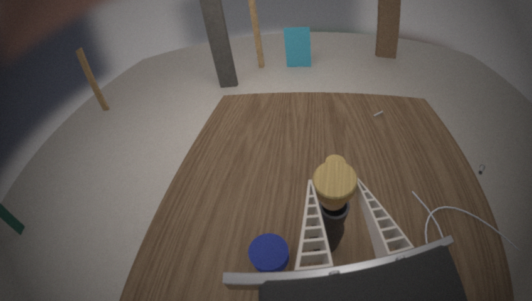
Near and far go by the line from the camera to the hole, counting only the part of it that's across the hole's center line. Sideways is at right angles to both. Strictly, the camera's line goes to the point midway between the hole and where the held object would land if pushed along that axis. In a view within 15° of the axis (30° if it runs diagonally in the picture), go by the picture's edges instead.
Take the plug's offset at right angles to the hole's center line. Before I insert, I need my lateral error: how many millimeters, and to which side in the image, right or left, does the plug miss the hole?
2 mm, left

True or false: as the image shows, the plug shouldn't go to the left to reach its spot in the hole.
True

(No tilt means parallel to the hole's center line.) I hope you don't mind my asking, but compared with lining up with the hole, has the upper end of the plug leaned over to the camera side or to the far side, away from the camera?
Camera side

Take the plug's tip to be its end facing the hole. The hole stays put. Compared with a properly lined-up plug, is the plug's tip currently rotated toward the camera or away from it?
The tip is rotated 6° away from the camera.

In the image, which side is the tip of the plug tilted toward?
Right

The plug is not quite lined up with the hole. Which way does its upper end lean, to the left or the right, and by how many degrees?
To the left, 4°

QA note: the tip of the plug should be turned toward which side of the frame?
Left

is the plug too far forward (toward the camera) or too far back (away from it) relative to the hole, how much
too far forward, 6 mm

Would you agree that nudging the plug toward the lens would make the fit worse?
Yes

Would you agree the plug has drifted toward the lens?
Yes
